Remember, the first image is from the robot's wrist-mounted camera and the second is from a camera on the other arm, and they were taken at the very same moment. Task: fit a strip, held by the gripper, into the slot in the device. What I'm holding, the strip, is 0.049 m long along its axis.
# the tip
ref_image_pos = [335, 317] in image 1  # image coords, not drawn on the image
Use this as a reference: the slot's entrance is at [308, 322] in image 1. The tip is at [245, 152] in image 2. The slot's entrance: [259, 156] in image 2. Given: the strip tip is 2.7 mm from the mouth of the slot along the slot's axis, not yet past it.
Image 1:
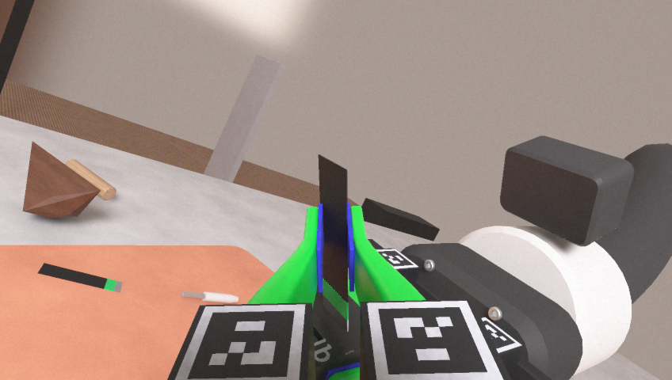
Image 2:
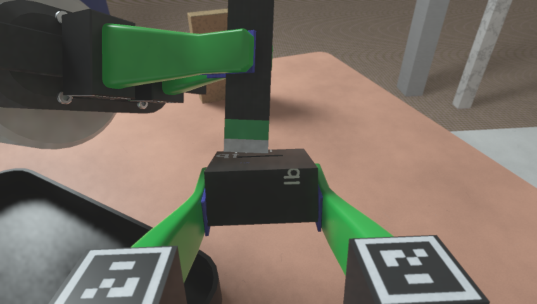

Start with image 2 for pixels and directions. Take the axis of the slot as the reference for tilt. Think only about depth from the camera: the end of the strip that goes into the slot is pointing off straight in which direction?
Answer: Toward the camera

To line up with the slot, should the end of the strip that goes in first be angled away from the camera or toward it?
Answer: away

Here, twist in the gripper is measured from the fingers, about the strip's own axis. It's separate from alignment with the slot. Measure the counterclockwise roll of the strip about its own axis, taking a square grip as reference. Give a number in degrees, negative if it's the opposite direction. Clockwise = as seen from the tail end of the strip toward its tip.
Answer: +30

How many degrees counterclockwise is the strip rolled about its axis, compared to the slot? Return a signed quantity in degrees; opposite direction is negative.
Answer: -2

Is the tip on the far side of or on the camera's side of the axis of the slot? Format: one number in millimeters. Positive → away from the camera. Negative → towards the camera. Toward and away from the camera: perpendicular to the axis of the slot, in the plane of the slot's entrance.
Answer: -6.4

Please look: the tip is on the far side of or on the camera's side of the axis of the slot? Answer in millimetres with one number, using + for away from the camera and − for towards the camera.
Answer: -6.4

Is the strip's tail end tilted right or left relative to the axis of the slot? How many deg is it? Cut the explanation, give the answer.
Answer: 4 degrees right

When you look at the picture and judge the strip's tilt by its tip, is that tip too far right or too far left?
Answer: The tip is too far left.
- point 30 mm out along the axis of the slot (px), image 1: [317, 235]
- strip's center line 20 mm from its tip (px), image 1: [334, 259]
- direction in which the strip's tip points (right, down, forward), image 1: [0.02, 0.92, 0.40]
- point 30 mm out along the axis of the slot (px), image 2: [256, 62]
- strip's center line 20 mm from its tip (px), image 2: [248, 86]
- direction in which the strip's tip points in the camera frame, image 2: [-0.04, 0.99, 0.09]
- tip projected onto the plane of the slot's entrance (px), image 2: [246, 160]
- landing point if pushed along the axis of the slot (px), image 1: [334, 324]
